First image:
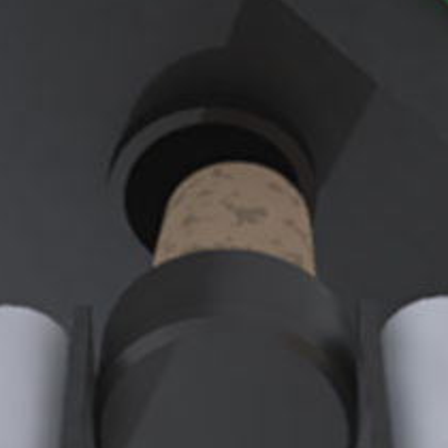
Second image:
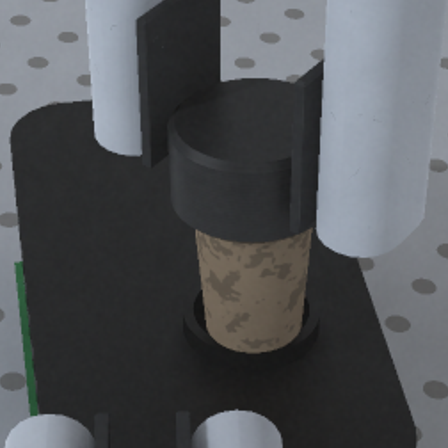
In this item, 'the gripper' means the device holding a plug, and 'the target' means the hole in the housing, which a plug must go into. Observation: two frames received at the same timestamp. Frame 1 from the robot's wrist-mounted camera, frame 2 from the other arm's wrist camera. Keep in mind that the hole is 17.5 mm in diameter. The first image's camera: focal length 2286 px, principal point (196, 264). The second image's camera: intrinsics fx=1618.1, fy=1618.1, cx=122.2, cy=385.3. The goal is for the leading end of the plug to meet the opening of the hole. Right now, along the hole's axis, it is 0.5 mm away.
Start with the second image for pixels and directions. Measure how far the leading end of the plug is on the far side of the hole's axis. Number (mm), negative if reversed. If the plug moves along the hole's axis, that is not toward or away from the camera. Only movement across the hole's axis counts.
-3.6
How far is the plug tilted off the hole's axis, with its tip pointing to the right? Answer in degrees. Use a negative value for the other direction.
1
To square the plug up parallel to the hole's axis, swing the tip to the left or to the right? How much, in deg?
1° left
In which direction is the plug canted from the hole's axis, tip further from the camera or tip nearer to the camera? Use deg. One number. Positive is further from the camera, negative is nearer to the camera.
-2
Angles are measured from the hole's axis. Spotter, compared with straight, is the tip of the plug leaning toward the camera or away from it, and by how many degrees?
Toward the camera, 2°
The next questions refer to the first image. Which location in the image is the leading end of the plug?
(237, 225)
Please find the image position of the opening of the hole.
(212, 199)
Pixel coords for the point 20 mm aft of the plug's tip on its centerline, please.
(230, 337)
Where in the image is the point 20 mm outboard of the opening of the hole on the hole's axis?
(212, 313)
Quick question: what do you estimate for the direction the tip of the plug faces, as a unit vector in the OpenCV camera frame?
[0.05, -0.52, 0.85]
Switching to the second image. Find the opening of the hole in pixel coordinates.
(251, 308)
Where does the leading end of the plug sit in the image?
(253, 321)
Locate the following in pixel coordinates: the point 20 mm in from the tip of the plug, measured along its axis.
(253, 212)
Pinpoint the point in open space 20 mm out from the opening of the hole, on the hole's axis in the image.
(254, 202)
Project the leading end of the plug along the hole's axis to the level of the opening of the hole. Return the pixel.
(253, 324)
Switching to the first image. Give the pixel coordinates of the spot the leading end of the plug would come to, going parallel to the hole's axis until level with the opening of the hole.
(237, 223)
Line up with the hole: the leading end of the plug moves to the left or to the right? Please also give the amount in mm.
2.4 mm left
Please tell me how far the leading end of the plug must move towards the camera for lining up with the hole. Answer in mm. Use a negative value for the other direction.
2.7
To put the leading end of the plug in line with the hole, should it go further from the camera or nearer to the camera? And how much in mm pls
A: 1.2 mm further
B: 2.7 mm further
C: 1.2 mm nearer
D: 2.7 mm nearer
D
